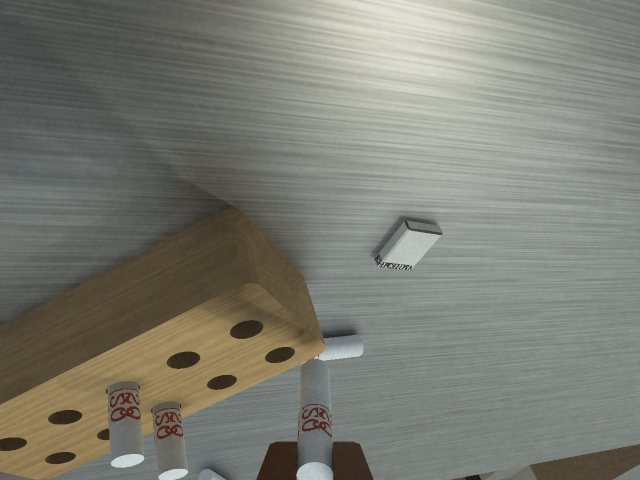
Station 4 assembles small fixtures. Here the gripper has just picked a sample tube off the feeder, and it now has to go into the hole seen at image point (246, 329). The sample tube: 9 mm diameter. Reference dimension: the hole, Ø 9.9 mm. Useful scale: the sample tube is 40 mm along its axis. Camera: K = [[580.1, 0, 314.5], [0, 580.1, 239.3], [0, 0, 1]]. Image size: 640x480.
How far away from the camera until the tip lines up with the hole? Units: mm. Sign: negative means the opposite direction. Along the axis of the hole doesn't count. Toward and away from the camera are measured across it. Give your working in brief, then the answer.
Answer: Tip at (314, 369), hole at (246, 329)
Gap along the axis ≈ 9.7 mm
Pushed straight in, it lands at (307, 342)
Its miss has a component of 27.9 px away from the camera
Scale that way ≈ 1.64 px/mm
Offset = 27.9 / 1.64 = 17.0 mm
=> -17.0
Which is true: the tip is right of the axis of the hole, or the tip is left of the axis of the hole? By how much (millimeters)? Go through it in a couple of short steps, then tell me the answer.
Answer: Tip at (314, 369), hole at (246, 329)
Gap along the axis ≈ 9.7 mm
Pushed straight in, it lands at (307, 342)
Its miss has a component of 55.2 px right
Scale that way ≈ 3.3 px/mm
Offset = 55.2 / 3.3 = 16.7 mm
=> Right, 16.7 mm
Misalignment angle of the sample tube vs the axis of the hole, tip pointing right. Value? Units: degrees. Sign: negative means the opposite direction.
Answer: 12
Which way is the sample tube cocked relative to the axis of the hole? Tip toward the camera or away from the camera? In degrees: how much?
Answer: Away, 26 degrees
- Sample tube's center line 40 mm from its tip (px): (314, 474)
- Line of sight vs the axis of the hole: 59 degrees
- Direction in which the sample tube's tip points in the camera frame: [0.00, -0.45, 0.89]
